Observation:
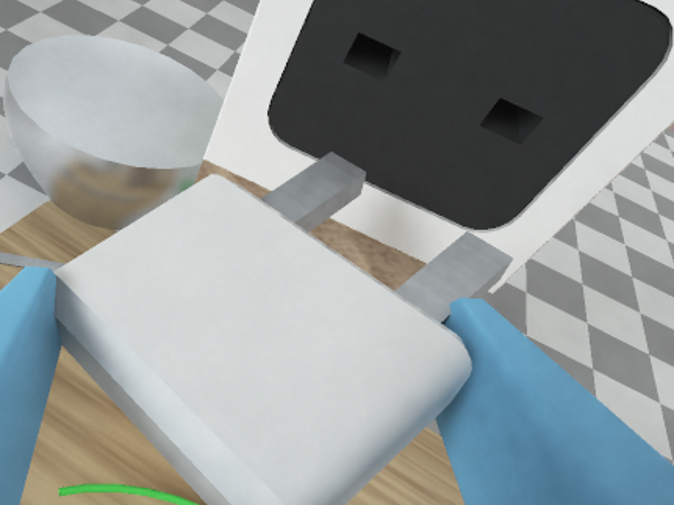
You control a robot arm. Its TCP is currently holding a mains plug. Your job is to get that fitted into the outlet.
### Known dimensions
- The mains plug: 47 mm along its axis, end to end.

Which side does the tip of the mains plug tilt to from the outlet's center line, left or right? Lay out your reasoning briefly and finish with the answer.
Tip at [412, 210]
30 mm back along its center line: [251, 332]
If it were straight, that would be at [392, 368]
The difference has a component of 148.6 px left
At about 9.38 px/mm, that's 148.6 / 9.38 = 15.8 mm
Its back end leans asin(15.8 / 30) = 32° that way, so its tip points right
Final answer: right
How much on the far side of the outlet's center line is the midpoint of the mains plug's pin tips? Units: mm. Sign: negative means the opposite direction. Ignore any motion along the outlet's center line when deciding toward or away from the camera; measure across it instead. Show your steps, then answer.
Tip at [412, 210], outlet at [441, 89]
Gap along the axis ≈ 18.7 mm
Pushed straight in, it lands at [420, 146]
Its miss has a component of 56.1 px away from the camera
Scale that way ≈ 6.67 px/mm
Offset = 56.1 / 6.67 = 8.4 mm
Final answer: 8.4
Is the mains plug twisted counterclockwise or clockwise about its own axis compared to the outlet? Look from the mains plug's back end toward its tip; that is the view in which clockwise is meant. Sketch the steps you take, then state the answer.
Across its tip, its midline runs from [331, 161] to [508, 267]
Matched to the outlet, that would run from [337, 142] to [494, 283]
So it's rolled about 14° counterclockwise
Final answer: counterclockwise
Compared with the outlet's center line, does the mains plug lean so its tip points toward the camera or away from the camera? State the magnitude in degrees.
toward, 3°
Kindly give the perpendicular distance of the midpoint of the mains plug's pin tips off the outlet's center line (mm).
8.7 mm
